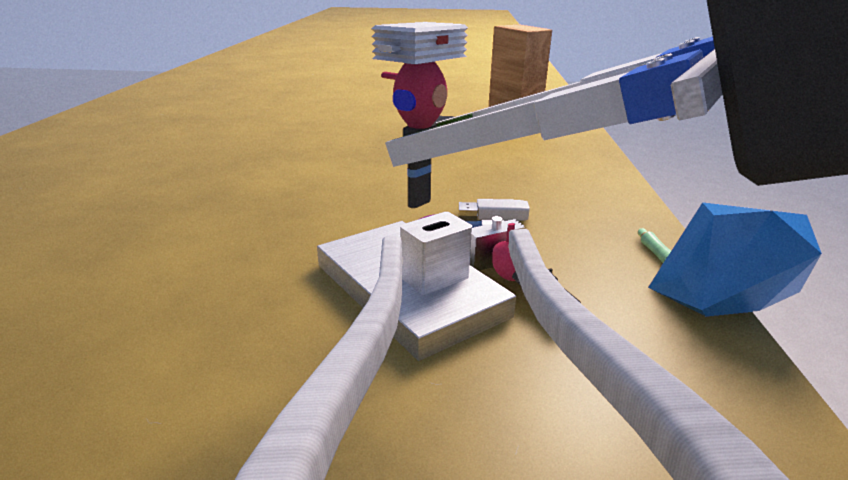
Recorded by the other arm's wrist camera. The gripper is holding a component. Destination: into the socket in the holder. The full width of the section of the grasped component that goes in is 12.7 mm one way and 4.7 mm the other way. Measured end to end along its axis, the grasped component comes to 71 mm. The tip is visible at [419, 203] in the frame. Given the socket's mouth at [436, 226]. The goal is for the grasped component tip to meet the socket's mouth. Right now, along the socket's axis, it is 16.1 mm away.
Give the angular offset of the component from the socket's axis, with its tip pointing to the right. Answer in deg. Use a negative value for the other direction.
0.0
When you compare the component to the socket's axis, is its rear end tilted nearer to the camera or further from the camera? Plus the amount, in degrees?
Further, 2.8 degrees
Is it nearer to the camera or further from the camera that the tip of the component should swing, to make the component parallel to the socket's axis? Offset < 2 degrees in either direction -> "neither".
Further
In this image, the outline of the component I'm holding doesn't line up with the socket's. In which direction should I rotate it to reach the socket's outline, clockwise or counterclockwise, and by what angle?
Clockwise, 15.3°.
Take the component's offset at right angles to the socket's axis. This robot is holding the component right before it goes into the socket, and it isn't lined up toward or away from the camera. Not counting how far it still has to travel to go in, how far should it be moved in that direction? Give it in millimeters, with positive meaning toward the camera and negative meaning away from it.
-11.5 mm
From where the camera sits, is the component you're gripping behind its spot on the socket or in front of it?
In front
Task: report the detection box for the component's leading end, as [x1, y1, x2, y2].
[407, 199, 430, 208]
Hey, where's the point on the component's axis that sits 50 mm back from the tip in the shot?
[420, 83]
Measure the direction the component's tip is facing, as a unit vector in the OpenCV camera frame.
[-0.01, 0.90, 0.43]
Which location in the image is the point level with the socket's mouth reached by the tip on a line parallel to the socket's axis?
[418, 237]
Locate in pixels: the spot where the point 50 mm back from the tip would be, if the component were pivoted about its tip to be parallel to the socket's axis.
[420, 84]
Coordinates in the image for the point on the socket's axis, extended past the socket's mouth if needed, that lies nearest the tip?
[436, 193]
